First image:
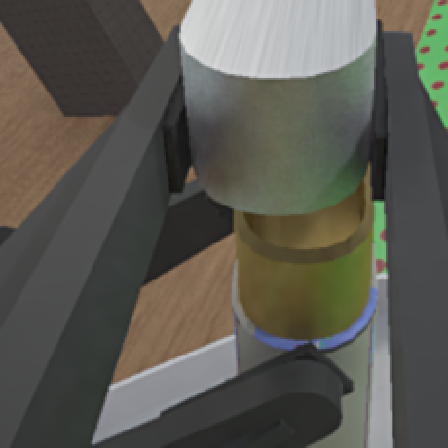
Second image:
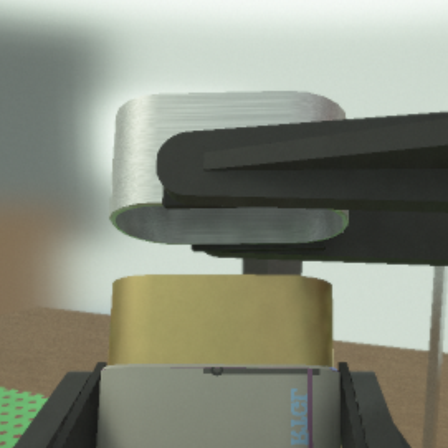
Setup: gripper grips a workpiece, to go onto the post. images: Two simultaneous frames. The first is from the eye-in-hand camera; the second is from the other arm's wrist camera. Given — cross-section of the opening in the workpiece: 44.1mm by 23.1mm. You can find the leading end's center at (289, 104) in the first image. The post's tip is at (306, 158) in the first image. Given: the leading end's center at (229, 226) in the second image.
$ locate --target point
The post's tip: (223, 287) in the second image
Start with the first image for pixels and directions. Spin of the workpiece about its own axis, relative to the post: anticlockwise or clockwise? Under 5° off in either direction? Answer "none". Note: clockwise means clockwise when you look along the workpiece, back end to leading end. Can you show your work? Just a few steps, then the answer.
Across its leading end, its midline runs from (210, 102) to (369, 107)
Matched to the post, that would run from (209, 104) to (369, 105)
So it's rolled about 2° clockwise
Answer: none
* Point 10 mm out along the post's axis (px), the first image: (306, 109)
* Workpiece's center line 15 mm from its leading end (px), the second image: (231, 154)
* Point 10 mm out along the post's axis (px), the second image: (224, 238)
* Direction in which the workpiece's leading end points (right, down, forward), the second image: [-0.01, 0.98, -0.20]
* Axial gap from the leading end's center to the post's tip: 11.8 mm
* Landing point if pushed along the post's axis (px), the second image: (228, 284)
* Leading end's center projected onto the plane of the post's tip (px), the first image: (290, 163)
